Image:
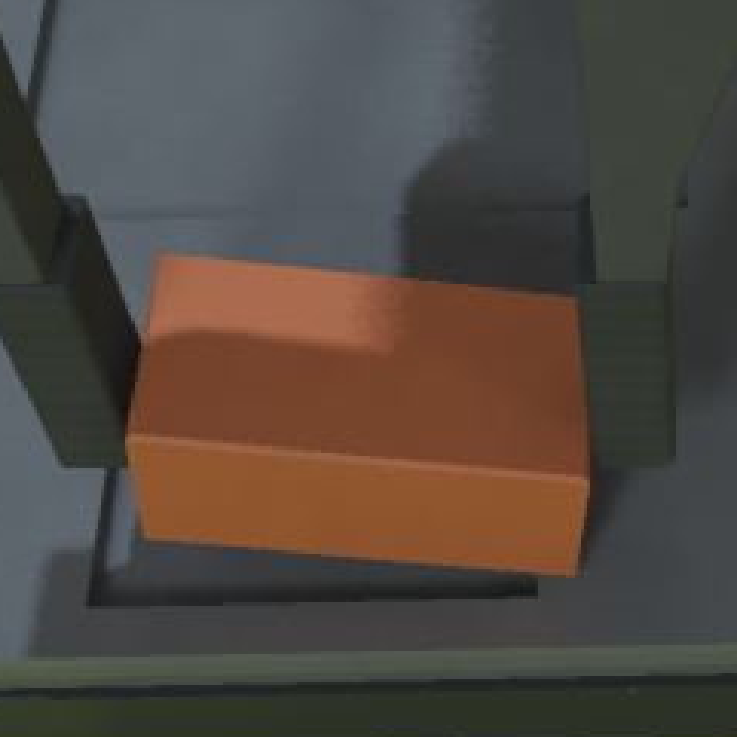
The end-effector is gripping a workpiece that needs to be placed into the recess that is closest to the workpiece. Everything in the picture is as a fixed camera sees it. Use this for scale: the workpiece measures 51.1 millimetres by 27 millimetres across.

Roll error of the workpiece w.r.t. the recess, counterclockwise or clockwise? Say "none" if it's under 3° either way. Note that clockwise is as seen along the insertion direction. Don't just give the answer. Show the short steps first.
Across its leading end, its midline runs from (164, 449) to (573, 487)
Matched to the recess, that would run from (163, 453) to (573, 483)
So it's rolled about 1° clockwise
=> none

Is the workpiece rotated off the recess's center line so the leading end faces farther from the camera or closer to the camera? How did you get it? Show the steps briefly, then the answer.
Leading end at (371, 469)
20 mm back along its center line: (371, 364)
If it were straight, that would be at (343, 361)
The difference has a component of 8.2 px closer to the camera
At about 6.84 px/mm, that's 8.2 / 6.84 = 1.2 mm
Its upper end leans asin(1.2 / 20) = 3° that way, so its leading end points farther from the camera
=> Farther

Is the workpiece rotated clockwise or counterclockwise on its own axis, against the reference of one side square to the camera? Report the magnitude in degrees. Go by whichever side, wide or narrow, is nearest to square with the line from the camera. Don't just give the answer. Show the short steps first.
Across its leading end, its midline runs from (164, 449) to (573, 487)
Square to the camera, that would run from (162, 464) to (573, 473)
So it's rolled about 5° clockwise
=> Clockwise, 5°

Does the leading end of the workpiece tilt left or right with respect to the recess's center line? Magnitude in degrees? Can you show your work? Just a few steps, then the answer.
Leading end at (371, 469)
20 mm back along its center line: (371, 364)
If it were straight, that would be at (343, 361)
The difference has a component of 25.8 px right
At about 8.82 px/mm, that's 25.8 / 8.82 = 2.9 mm
Its upper end leans asin(2.9 / 20) = 8° that way, so its leading end points left
=> Left, 8°

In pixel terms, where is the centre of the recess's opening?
(320, 498)

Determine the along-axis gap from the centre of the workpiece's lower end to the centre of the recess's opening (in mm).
5.2 mm

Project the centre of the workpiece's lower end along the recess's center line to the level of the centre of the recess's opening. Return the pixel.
(378, 494)

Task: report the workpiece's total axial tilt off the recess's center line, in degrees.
9°
